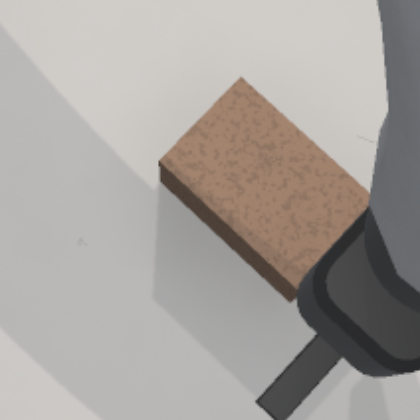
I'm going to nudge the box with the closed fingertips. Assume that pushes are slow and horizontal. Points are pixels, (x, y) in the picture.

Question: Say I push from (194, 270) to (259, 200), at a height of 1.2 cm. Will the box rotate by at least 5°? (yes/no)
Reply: no
